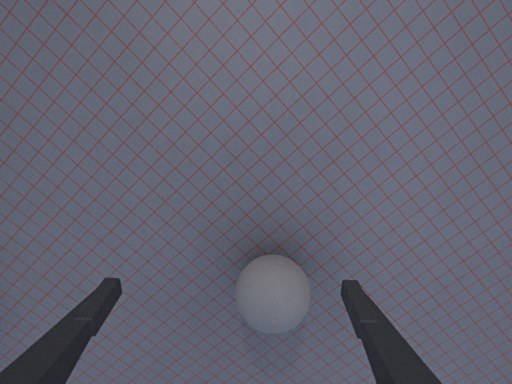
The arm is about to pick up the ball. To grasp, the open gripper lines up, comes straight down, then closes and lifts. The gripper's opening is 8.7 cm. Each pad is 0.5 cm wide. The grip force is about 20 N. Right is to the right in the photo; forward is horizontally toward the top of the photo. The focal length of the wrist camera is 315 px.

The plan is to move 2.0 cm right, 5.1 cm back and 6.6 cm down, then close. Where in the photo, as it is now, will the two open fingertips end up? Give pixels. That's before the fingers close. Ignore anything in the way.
[204, 288] and [338, 290]

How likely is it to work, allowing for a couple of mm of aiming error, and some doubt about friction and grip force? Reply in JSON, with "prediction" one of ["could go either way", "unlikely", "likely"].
{"prediction": "likely"}

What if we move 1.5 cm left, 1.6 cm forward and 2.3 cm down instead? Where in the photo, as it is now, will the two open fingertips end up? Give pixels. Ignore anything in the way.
[103, 224] and [297, 226]

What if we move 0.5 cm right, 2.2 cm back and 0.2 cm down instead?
[143, 326] and [347, 327]
